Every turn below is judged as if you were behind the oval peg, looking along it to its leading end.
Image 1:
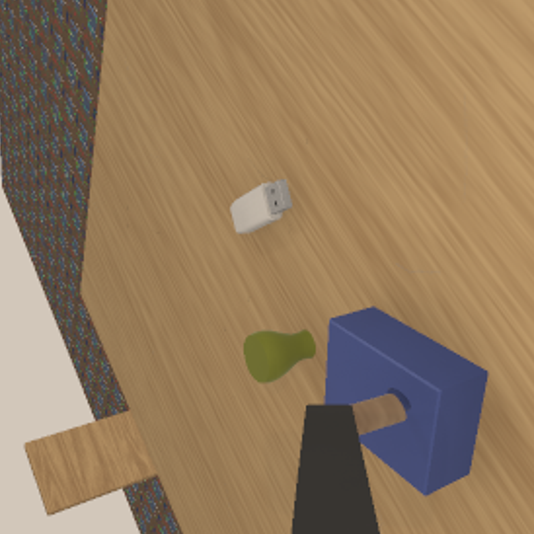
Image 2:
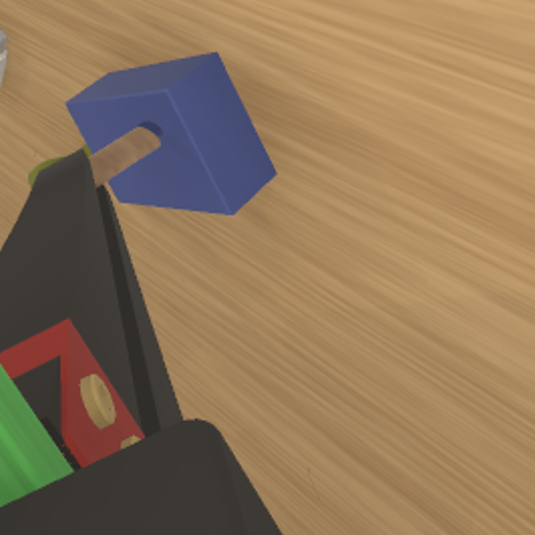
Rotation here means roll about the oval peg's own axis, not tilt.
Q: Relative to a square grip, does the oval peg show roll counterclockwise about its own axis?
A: no
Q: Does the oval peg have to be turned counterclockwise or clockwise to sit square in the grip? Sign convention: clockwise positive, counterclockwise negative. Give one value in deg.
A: -29
